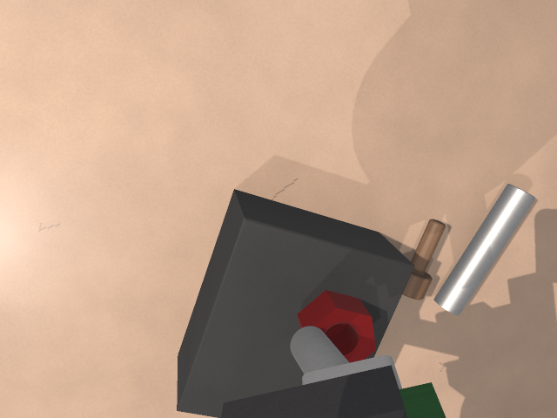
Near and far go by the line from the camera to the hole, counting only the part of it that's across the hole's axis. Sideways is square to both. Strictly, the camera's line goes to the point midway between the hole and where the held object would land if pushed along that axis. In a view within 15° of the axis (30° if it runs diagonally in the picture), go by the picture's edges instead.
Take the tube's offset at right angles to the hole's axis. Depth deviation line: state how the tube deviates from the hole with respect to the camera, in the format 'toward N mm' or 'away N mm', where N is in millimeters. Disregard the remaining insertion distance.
toward 6.2 mm
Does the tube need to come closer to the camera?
No.
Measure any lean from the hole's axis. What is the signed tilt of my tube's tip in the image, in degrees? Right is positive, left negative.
-6°
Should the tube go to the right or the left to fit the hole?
It should go to the right.
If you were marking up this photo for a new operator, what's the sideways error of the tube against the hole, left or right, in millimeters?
Left, 10.8 mm
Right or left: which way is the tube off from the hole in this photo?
It's off to the left.
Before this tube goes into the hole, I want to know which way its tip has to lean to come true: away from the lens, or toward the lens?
Toward the lens
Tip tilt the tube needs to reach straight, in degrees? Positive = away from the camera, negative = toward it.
-10°
